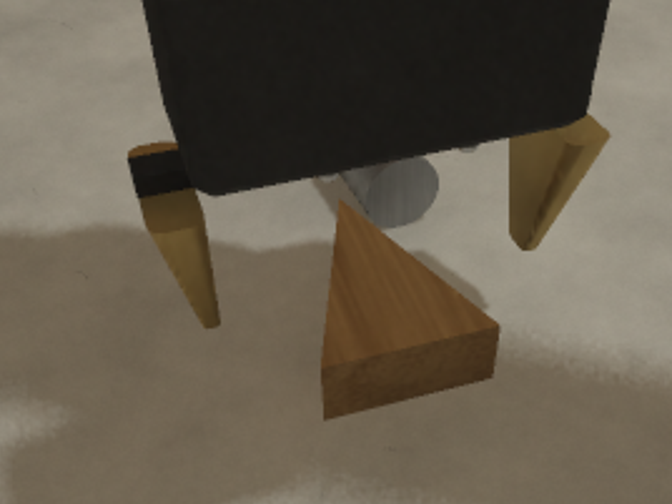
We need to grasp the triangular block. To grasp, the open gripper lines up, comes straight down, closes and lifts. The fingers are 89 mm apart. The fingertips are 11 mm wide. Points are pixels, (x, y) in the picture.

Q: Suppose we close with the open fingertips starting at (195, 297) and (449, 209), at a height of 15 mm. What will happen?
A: It's held firmly, and lifts cleanly.
